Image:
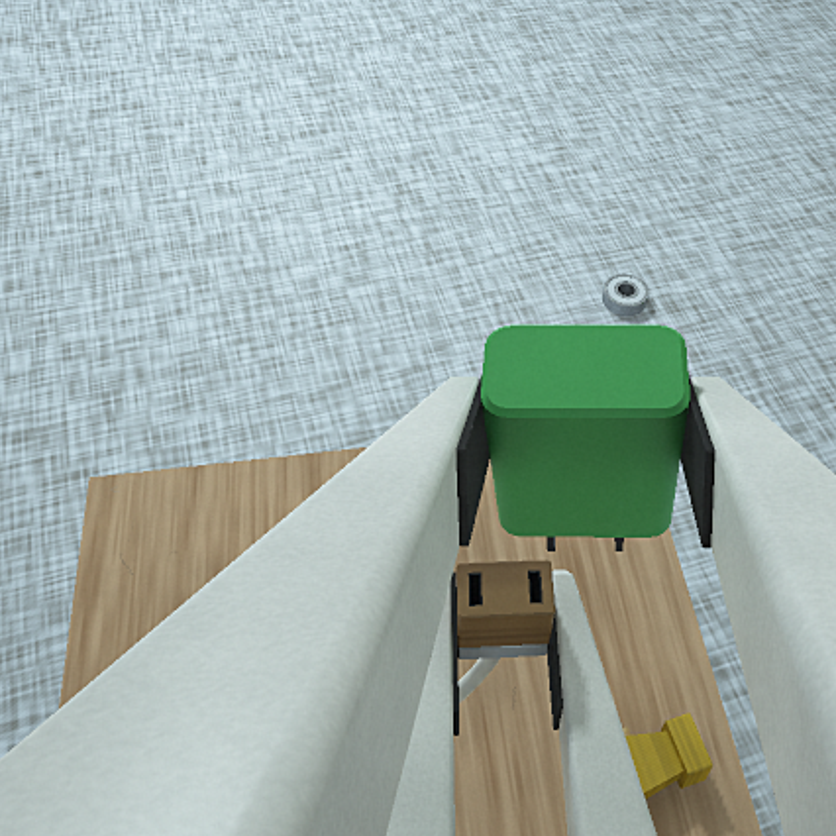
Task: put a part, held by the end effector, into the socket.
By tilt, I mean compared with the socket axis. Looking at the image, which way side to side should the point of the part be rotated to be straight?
Left

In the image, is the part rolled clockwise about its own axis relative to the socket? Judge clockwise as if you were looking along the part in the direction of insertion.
Yes

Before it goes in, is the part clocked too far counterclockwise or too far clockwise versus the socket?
clockwise

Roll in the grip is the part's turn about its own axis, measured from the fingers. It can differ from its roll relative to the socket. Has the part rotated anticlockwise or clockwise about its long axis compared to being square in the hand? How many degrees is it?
0 deg
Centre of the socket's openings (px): [505, 587]
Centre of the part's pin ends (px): [585, 536]
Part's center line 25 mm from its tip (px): [585, 469]
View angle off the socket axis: 24 deg
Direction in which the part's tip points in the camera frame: [0.02, 0.60, 0.80]

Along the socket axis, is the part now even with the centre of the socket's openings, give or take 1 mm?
No
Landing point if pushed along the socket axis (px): [572, 596]
